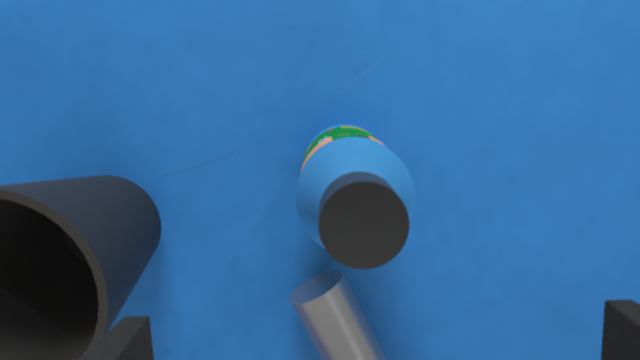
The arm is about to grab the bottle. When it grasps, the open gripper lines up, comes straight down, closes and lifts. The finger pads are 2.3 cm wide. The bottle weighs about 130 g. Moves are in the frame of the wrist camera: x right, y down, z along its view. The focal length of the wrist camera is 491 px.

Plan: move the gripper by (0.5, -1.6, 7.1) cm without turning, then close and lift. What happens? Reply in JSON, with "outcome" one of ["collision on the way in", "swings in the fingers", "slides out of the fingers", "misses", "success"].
{"outcome": "success"}

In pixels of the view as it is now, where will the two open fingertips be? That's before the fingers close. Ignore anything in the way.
(233, 247) and (501, 238)

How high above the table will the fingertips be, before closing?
10.4 cm

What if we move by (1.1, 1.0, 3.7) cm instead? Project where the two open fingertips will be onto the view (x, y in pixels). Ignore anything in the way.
(234, 351) and (565, 340)

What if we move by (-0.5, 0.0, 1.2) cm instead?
(149, 346) and (550, 332)

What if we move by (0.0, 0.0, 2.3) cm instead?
(183, 332) and (551, 320)
